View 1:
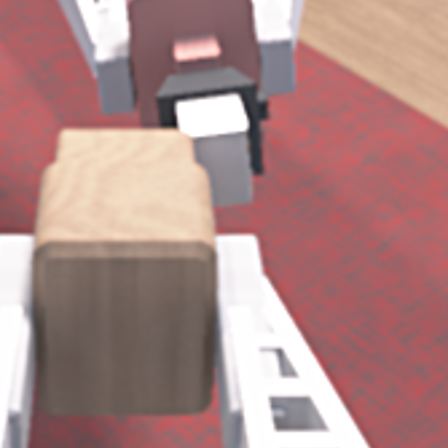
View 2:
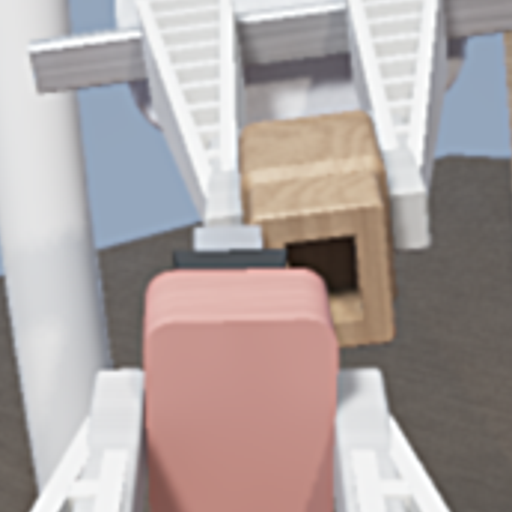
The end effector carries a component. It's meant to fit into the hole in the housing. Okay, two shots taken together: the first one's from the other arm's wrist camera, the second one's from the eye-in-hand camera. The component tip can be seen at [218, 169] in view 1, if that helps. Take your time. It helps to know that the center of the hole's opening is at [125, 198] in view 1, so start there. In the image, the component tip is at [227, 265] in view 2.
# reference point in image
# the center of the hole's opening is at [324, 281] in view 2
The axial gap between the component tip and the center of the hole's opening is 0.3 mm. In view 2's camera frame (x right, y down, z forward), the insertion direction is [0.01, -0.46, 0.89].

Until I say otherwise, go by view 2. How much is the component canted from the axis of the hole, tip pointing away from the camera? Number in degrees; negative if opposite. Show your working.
Tip at [227, 265]
30 mm back along its center line: [235, 372]
If it were straight, that would be at [226, 373]
The difference has a component of 0.3 px closer to the camera
At about 7.44 px/mm, that's 0.3 / 7.44 = 0.0 mm
Its back end leans asin(0.0 / 30) = 0° that way
Final answer: 0

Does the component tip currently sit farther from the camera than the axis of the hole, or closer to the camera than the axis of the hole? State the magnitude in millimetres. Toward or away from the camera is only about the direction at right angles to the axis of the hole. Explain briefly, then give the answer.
View 2: tip at [227, 265], hole at [324, 281]
View 1: tip at [218, 169], hole at [125, 198]
Let g be the gap along the axis, d the offset away from view 2's camera, and s the offset to the right in view 2
s ≈ -13.1 mm
In view 2 it looks -3.9 mm out along the axis: 0.44 g + 0.9 d + 0.07 s = -3.9
In view 1 it looks 4.0 mm out along the axis: 0.46 g - 0.88 d - 0.06 s = 4.0
Solving: g = 0.3 mm, d = -3.5 mm
Final answer: Closer, 3.5 mm

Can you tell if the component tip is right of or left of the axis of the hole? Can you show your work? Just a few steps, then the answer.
Tip at [227, 265], hole at [324, 281]
Gap along the axis ≈ 0.3 mm
Pushed straight in, it lands at [227, 264]
Its miss has a component of 95.8 px left
Scale that way ≈ 7.29 px/mm
Offset = 95.8 / 7.29 = 13.1 mm
Final answer: Left

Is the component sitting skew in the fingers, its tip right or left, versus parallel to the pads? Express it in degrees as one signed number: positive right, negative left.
-2

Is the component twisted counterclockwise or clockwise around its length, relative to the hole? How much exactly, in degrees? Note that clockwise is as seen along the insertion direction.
Clockwise, 7°

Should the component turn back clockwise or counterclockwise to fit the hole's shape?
counterclockwise
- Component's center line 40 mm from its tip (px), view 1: [194, 62]
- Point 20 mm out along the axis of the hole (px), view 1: [125, 138]
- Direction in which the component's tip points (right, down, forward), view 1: [0.04, 0.49, -0.87]
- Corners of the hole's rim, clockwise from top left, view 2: [283, 242], [355, 234], [364, 319], [294, 328]
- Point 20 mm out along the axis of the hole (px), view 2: [333, 351]
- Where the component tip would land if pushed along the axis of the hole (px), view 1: [218, 170]
